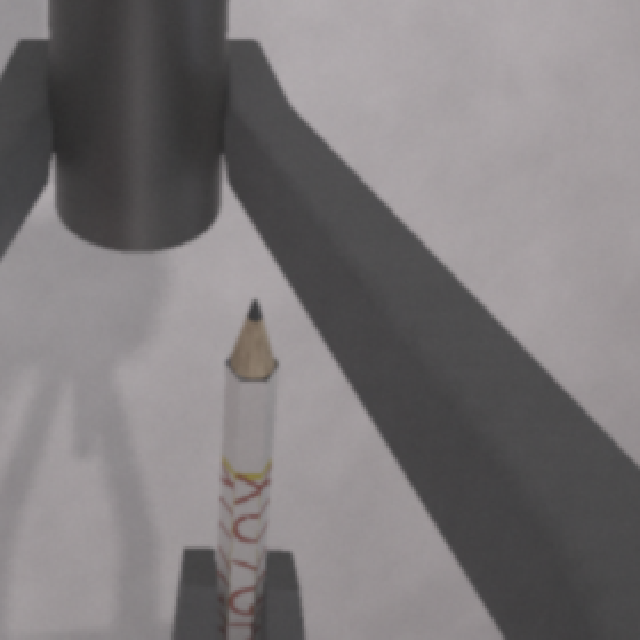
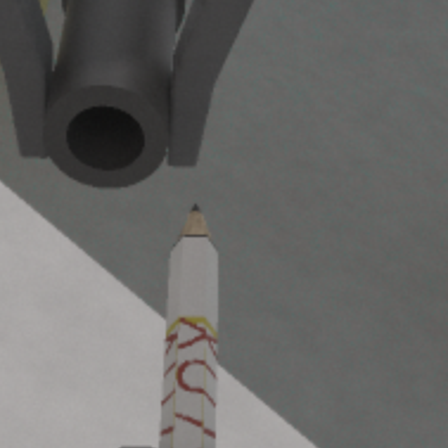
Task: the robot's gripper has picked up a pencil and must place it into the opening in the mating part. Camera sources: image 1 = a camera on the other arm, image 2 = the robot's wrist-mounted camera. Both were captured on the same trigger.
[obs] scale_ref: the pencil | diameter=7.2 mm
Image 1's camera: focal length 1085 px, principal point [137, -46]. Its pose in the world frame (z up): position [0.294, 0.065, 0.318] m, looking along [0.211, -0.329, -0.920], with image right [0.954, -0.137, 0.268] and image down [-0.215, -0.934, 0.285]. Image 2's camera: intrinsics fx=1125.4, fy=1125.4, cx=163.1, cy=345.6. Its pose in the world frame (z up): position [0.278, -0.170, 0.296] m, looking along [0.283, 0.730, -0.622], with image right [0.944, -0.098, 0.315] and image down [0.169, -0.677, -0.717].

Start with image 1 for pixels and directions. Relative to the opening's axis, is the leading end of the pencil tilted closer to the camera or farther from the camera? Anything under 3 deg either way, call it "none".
none
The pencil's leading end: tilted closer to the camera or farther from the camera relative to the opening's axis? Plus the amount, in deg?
0 deg
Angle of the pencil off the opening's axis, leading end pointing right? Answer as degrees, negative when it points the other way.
0
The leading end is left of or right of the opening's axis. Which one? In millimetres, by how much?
Right, 15.5 mm
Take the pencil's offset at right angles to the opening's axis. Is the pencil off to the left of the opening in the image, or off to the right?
It's off to the right.
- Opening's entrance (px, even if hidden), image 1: [138, 199]
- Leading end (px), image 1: [255, 300]
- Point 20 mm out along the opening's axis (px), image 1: [138, 322]
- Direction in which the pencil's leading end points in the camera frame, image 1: [0.00, -0.92, -0.40]
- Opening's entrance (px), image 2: [105, 139]
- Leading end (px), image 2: [196, 205]
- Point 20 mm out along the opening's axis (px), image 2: [95, 216]
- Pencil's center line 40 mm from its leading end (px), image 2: [189, 399]
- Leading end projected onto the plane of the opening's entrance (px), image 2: [198, 143]
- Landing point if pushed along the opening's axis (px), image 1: [261, 199]
